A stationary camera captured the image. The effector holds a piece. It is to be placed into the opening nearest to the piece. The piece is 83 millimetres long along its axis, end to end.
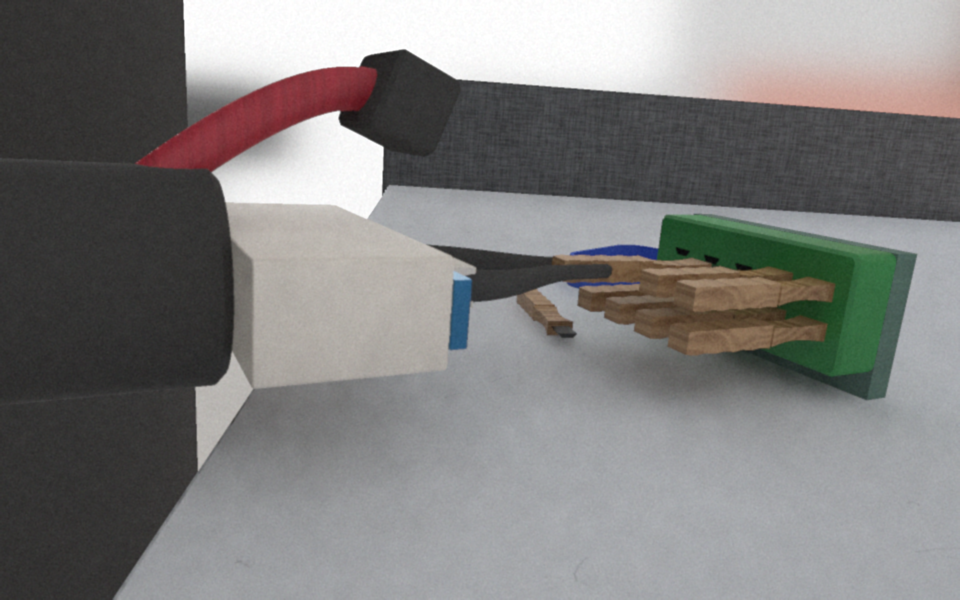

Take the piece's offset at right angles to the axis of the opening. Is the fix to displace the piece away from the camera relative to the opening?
Yes
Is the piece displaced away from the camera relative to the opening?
No
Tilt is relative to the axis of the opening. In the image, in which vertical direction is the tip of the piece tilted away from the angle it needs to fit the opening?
Down
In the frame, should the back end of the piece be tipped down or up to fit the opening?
down
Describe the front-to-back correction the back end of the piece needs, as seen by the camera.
Leaning toward the camera
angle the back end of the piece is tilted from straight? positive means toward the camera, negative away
-3°
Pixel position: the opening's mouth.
x=743, y=268
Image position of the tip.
x=723, y=269
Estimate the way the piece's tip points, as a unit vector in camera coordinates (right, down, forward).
[0.92, -0.02, 0.39]
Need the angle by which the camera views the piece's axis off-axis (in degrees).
48°
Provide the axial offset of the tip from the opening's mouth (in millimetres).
13.9 mm
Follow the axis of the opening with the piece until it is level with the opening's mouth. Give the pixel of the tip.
x=746, y=268
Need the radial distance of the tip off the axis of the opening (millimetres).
1.8 mm
